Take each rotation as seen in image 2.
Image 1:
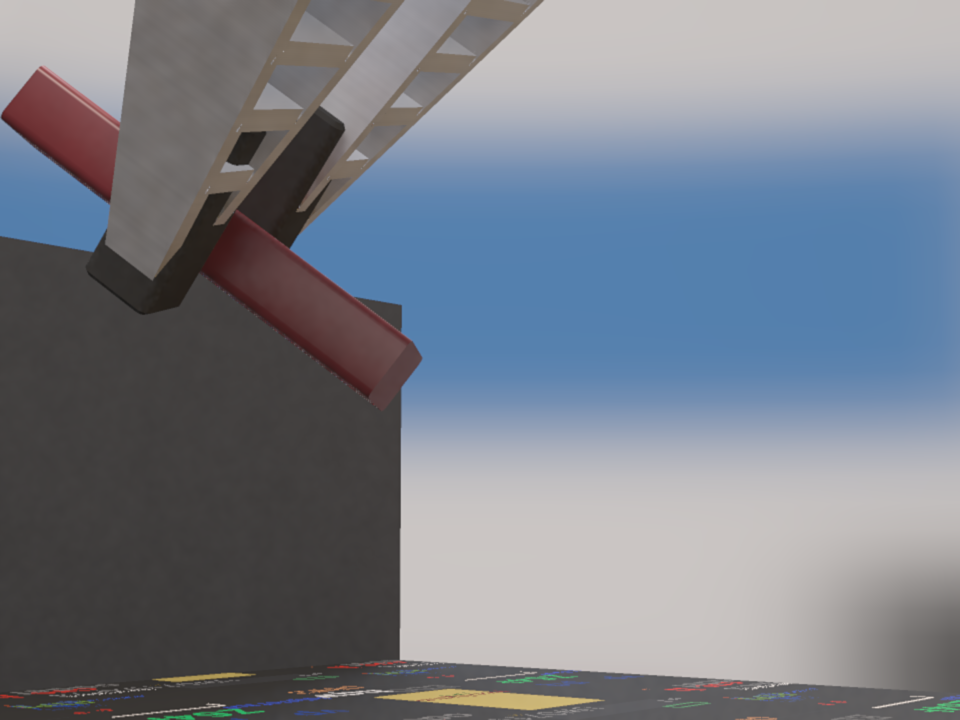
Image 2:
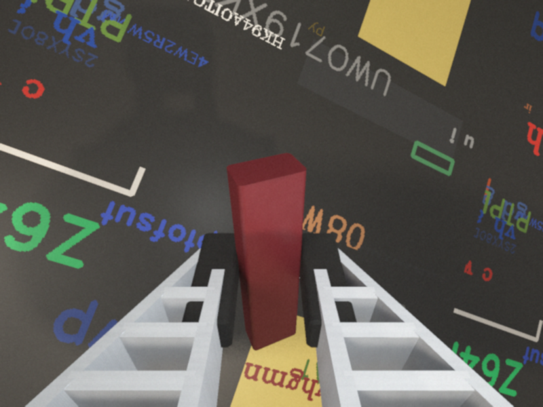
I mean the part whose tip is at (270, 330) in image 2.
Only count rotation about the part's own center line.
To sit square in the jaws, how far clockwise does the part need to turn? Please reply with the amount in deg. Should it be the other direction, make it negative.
23.0
